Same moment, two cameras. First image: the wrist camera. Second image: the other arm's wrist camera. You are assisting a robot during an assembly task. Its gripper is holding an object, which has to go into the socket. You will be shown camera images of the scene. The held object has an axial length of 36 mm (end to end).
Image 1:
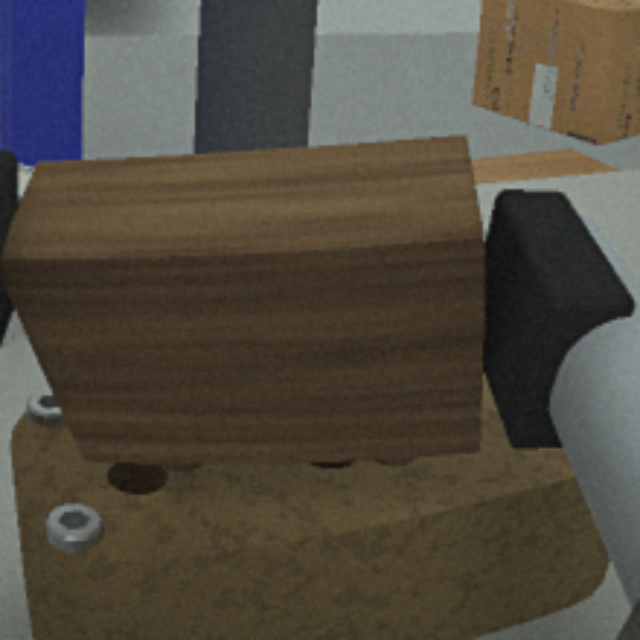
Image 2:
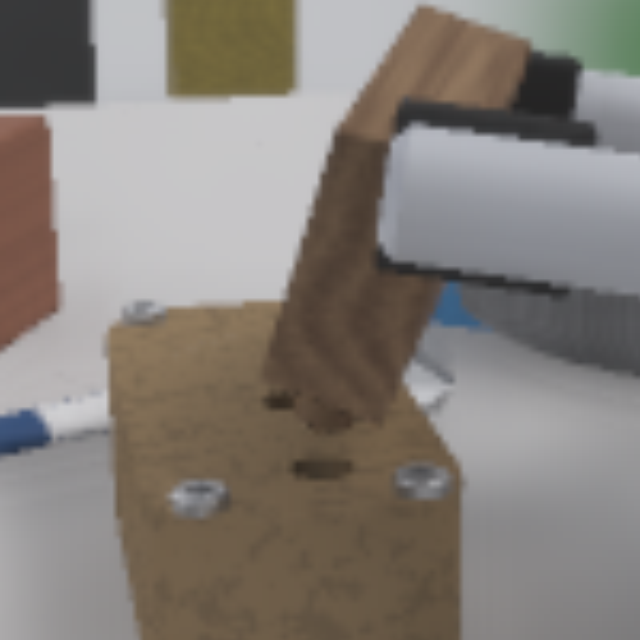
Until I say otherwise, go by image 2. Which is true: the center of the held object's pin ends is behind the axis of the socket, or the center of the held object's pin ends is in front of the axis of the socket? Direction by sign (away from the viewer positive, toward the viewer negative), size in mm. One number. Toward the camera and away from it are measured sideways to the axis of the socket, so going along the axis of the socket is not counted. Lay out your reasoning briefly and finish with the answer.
Image 2: leading end at (346, 370), socket at (305, 433)
Image 1: leading end at (289, 449), socket at (236, 465)
Let g be the gap along the axis, d the offset away from image 2's camera, and s the offset to the right in image 2
s ≈ 4.6 mm
In image 2 it looks 6.9 mm out along the axis: 0.94 g + 0.34 d = 6.9
In image 1 it looks 5.6 mm across the axis (right is positive): 0.99 d + 0.14 s = 5.6
Solving: g = 5.5 mm, d = 5.0 mm
Answer: 5.0
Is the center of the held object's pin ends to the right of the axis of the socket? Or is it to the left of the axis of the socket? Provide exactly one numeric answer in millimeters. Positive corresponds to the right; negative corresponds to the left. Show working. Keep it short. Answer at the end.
Leading end at (346, 370), socket at (305, 433)
Gap along the axis ≈ 5.5 mm
Pushed straight in, it lands at (346, 417)
Its miss has a component of 41.6 px to the right
Scale that way ≈ 8.95 px/mm
Offset = 41.6 / 8.95 = 4.6 mm
Answer: 4.6
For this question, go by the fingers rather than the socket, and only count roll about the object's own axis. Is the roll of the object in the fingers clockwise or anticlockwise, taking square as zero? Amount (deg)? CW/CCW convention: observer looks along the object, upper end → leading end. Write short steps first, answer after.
Across its leading end, its midline runs from (319, 360) to (373, 381)
Square in the fingers, that would run from (318, 362) to (373, 379)
So it's rolled about 5° clockwise
Answer: clockwise, 5°
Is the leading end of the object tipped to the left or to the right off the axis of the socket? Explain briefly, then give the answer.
Leading end at (346, 370)
30 mm back along its center line: (425, 133)
If it were straight, that would be at (343, 103)
The difference has a component of 80.4 px to the right
At about 9.53 px/mm, that's 80.4 / 9.53 = 8.4 mm
Its upper end leans asin(8.4 / 30) = 16° that way, so its leading end points to the left
Answer: left
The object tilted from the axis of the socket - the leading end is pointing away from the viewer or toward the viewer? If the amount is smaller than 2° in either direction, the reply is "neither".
away
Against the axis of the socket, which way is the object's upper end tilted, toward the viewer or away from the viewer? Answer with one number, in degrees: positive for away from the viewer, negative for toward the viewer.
-14
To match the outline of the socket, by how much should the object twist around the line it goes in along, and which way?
Anticlockwise, 22°.
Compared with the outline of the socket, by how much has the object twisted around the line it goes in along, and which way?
Clockwise, 22°.
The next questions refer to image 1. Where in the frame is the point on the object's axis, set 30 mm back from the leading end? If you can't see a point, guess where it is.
(246, 249)
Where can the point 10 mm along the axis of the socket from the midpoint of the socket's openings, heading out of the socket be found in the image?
(239, 394)
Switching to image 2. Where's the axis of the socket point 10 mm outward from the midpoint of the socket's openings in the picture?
(303, 346)
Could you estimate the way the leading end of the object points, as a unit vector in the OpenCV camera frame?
[-0.23, 0.80, 0.55]
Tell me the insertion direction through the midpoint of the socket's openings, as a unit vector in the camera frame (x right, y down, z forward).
[0.04, 0.94, 0.34]
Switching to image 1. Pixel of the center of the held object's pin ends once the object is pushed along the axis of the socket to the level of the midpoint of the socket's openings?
(286, 487)
